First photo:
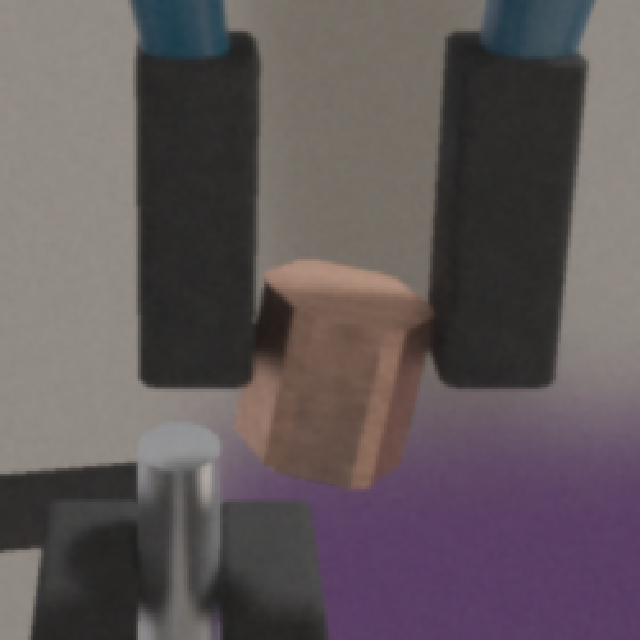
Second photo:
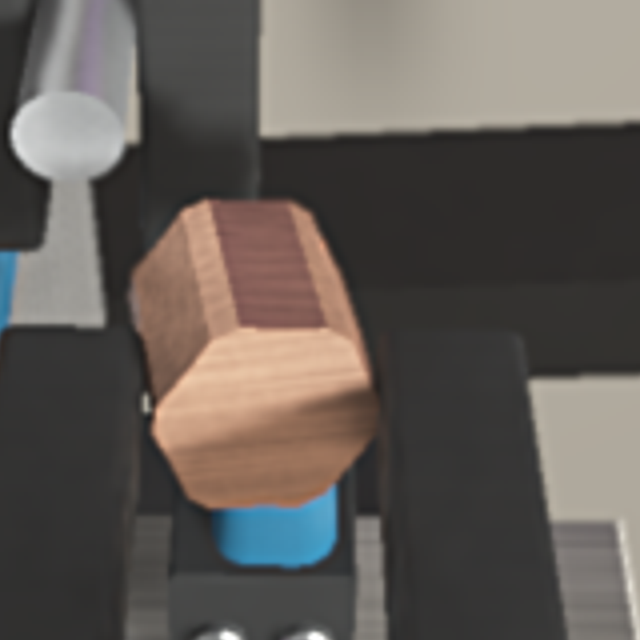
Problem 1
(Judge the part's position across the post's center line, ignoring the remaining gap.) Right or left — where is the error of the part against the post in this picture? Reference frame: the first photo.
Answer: Right
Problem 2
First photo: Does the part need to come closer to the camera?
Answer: No.
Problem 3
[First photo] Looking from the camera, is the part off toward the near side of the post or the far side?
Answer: Near side
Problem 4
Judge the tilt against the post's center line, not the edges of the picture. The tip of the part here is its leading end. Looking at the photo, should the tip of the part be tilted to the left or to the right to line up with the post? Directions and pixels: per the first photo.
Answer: To the right.
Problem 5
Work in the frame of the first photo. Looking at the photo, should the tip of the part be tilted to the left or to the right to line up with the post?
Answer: To the right.
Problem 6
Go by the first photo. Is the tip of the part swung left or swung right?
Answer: It's swung left.
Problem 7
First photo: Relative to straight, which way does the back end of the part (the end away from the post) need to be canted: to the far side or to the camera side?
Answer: Camera side
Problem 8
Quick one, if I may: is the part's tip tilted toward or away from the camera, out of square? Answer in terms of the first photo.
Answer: Toward
